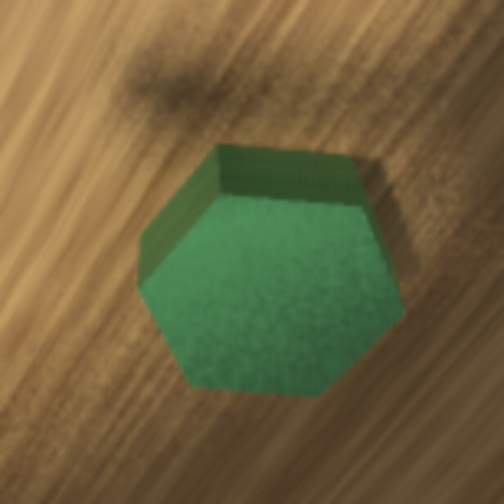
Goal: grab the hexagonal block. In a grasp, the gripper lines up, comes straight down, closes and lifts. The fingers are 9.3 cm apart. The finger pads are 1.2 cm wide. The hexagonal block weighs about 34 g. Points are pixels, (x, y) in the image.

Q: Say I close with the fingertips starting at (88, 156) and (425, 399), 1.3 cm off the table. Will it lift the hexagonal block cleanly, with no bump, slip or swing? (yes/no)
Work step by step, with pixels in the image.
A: Way in: clear.
The fingers overlap it by 0.7 cm from their tips.
Width at the pads: 4.7 cm
Once gripped, the pads press on it head-on.
Weight: about 34 g
Center of mass: (268, 273), 0.1 cm horizontally from the middle of where it's gripped
The pads can hold that.
Answer: yes
